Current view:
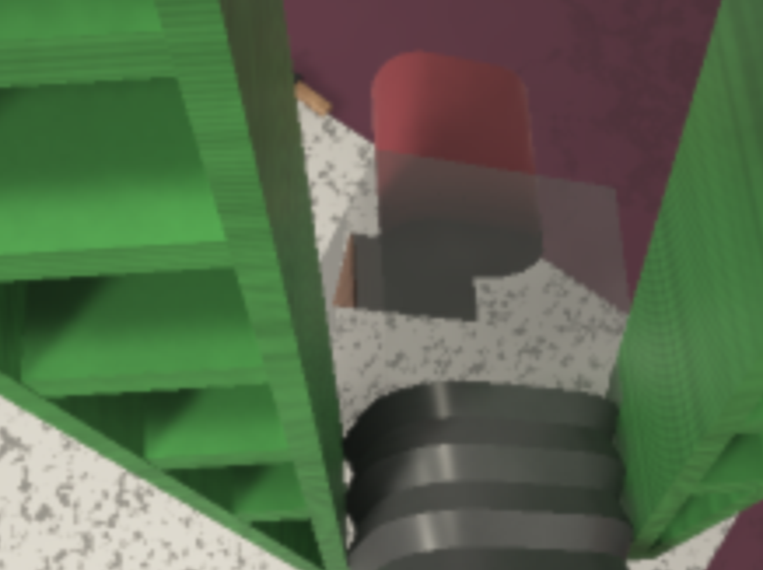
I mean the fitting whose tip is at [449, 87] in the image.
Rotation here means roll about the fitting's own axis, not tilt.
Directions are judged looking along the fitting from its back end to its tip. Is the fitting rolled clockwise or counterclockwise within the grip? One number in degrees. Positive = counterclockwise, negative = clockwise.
-19
